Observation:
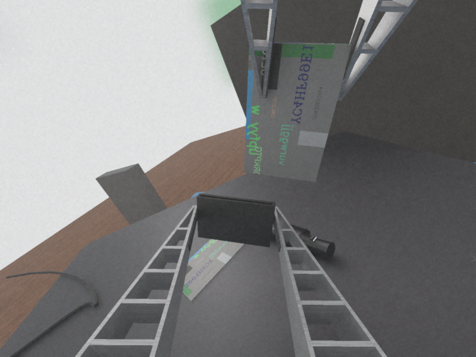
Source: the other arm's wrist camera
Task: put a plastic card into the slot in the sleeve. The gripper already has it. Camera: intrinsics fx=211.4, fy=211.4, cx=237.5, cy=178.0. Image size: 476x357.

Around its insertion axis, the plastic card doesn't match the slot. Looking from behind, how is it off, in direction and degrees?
Clockwise by 4°
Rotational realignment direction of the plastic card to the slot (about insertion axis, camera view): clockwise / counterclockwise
counterclockwise
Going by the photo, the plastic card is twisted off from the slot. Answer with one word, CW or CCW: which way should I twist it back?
CCW
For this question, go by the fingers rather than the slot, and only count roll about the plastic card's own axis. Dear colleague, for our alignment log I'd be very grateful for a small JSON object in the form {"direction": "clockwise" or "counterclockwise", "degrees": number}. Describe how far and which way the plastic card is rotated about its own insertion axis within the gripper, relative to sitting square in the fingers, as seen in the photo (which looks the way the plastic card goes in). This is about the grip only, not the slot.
{"direction": "clockwise", "degrees": 11}
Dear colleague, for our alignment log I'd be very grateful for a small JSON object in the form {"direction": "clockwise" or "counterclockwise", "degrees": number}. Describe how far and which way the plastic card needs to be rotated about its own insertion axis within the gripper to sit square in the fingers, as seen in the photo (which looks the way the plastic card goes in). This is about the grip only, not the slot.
{"direction": "counterclockwise", "degrees": 11}
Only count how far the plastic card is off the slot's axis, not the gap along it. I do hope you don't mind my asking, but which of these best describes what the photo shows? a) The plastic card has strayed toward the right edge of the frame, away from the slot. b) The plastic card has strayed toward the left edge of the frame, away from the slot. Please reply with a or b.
a
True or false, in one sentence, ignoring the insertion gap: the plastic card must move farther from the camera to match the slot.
False, it must not move farther from the camera.
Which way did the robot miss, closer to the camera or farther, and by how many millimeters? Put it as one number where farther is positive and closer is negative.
+10.1 mm
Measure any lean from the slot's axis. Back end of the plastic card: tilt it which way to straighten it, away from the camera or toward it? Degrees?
Away from the camera, 10°
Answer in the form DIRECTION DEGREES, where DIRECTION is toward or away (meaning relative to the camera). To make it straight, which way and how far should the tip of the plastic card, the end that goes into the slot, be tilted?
toward 10
